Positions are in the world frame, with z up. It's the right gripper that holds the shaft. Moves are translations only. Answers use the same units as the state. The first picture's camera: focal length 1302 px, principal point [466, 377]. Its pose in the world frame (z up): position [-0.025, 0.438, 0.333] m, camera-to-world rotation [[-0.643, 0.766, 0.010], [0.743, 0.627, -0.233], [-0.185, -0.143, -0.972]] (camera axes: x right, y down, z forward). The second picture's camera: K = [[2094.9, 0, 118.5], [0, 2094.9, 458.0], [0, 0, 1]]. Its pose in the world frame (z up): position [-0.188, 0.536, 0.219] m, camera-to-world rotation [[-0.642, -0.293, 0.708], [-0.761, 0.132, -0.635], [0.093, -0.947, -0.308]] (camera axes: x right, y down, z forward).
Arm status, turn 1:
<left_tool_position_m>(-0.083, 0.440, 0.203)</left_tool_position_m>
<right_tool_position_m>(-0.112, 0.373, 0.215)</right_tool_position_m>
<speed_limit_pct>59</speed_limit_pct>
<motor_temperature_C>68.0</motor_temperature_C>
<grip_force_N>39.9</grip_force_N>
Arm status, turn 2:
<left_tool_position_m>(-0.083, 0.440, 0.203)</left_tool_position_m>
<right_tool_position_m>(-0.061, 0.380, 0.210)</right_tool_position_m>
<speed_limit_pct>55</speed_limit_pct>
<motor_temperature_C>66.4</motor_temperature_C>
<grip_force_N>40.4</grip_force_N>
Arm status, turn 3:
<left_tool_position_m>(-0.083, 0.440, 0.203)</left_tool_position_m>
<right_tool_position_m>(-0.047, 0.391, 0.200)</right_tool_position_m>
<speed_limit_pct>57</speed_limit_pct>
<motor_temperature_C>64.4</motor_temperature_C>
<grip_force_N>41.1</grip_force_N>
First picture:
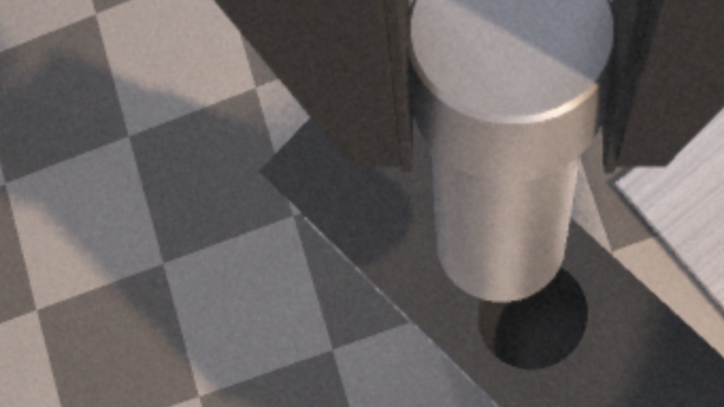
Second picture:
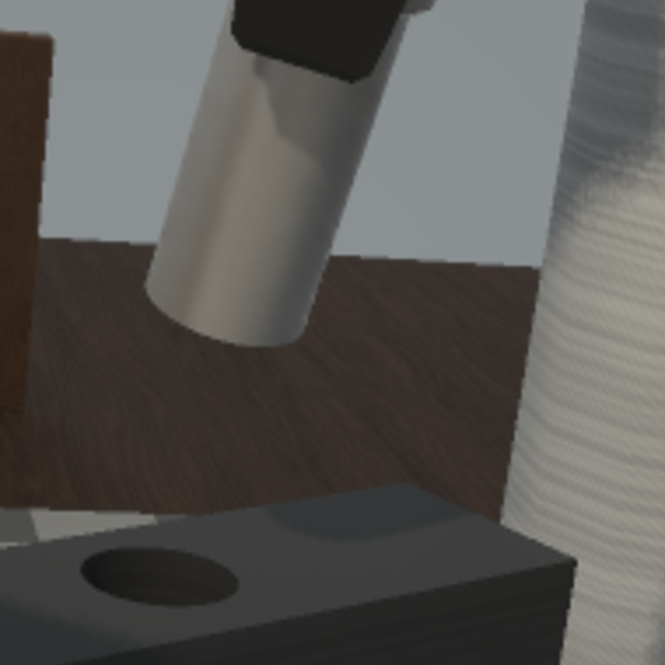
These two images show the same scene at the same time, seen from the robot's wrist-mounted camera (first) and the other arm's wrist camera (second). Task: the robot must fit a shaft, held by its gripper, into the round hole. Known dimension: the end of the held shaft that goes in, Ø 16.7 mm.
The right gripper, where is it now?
(-0.047, 0.391, 0.200)
